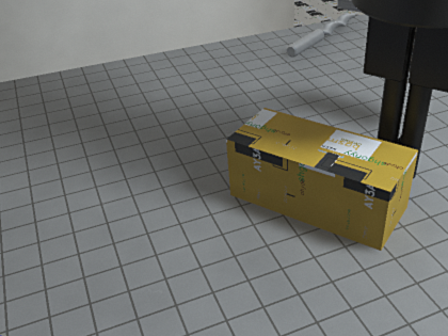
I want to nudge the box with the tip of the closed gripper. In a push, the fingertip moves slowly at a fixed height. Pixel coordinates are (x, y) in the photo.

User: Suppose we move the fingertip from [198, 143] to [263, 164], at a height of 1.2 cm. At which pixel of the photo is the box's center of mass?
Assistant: [318, 174]

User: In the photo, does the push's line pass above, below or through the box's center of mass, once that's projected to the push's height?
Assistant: Through it

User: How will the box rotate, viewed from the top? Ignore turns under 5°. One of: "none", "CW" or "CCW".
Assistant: none
